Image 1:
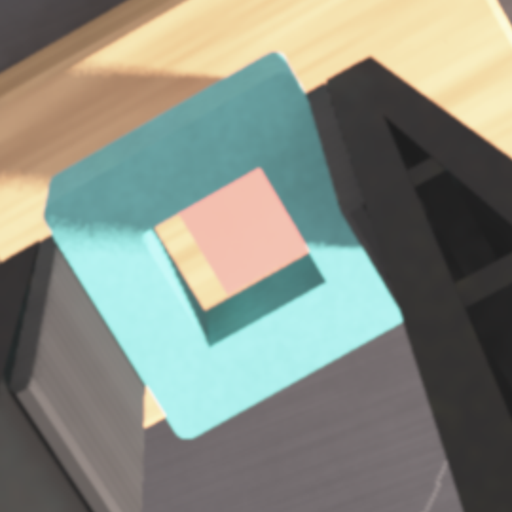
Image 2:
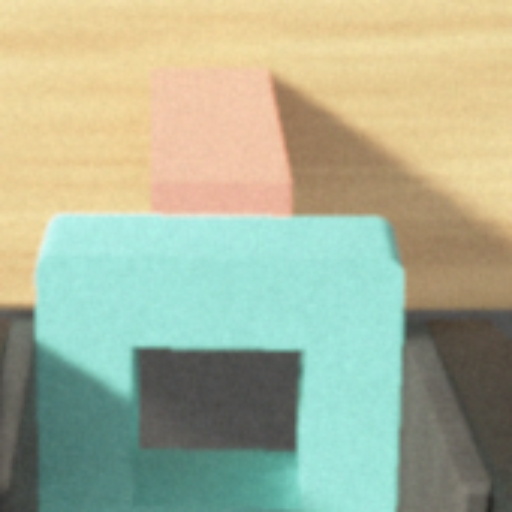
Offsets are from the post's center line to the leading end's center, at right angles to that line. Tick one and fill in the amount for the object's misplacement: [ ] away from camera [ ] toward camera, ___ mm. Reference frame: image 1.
Toward camera, 4 mm

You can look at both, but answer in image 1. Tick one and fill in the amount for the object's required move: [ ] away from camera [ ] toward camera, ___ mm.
Away from camera, 4 mm

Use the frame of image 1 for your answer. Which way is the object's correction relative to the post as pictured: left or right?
Right

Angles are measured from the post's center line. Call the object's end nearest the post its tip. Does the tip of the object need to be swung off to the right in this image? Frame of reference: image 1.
Yes.
